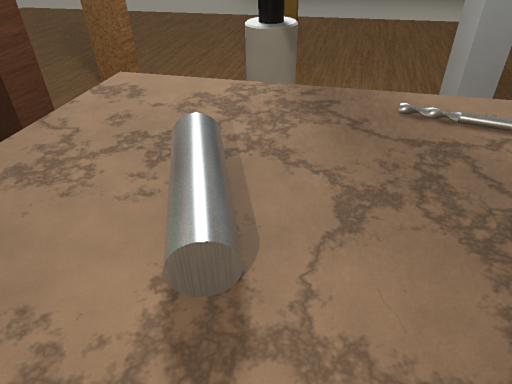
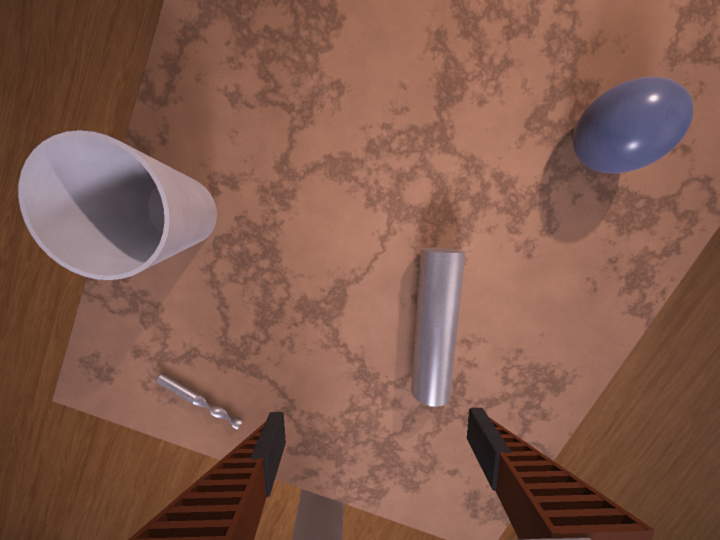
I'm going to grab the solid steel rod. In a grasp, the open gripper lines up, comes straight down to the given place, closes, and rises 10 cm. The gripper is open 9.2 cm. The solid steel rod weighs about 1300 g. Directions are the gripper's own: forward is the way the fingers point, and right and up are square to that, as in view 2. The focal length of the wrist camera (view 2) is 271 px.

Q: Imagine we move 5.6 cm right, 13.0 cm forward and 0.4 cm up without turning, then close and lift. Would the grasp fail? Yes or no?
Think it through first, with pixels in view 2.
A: Open fingertips: (376, 320) and (470, 318)
Their height above the table: 1.3 cm
Way in: clear.
The fingers overlap it by 2.6 cm from their tips.
Width at the pads: 3.8 cm
Once gripped, the pads press on it head-on.
Weight: about 1300 g
Center of mass: (436, 325), 0.4 cm horizontally from the middle of where it's gripped
The pads can hold that.
Answer: No
